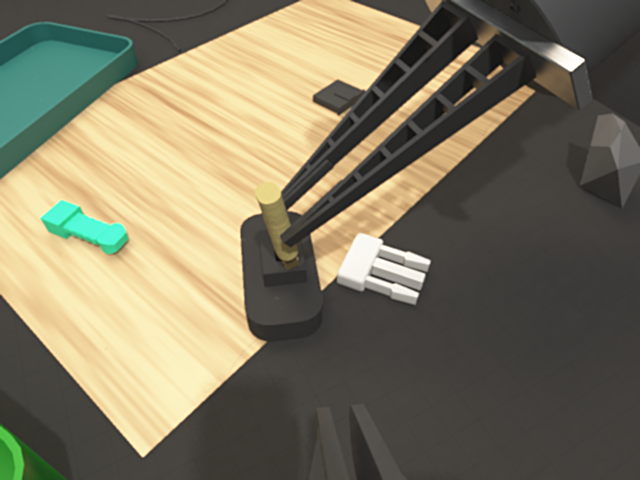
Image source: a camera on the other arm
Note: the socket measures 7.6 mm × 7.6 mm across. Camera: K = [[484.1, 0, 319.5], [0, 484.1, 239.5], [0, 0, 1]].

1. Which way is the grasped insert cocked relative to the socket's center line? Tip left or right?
Right
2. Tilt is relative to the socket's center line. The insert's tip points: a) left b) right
b
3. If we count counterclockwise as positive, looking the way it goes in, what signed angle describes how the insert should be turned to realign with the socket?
-16.7°
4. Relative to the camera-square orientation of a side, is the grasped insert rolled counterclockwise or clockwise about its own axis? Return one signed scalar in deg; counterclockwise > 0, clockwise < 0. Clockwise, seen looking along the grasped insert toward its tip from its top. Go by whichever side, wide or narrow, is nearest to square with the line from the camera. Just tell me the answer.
8.9
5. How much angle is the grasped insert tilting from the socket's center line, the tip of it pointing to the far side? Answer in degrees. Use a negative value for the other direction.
1.8
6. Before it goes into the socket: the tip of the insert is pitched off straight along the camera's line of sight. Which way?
Away from the lens
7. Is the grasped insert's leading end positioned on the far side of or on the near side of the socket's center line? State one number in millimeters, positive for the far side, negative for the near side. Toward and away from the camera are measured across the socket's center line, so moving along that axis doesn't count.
-6.2
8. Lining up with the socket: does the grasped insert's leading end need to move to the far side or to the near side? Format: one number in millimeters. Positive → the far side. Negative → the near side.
6.2
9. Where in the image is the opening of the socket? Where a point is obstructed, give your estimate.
x=282, y=254
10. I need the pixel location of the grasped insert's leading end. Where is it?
x=290, y=263
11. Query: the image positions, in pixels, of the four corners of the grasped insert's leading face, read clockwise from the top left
x=282, y=261, x=294, y=255, x=299, y=264, x=287, y=270
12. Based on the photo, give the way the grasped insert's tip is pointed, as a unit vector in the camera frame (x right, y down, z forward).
[0.15, 0.62, 0.77]
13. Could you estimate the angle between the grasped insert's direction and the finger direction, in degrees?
62.9
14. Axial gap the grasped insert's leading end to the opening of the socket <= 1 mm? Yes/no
Yes
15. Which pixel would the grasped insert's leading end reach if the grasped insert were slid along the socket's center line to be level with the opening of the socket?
x=291, y=264
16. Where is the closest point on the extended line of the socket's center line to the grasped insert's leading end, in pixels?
x=282, y=254
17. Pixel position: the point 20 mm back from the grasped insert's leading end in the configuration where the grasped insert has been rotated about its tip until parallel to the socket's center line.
x=289, y=236
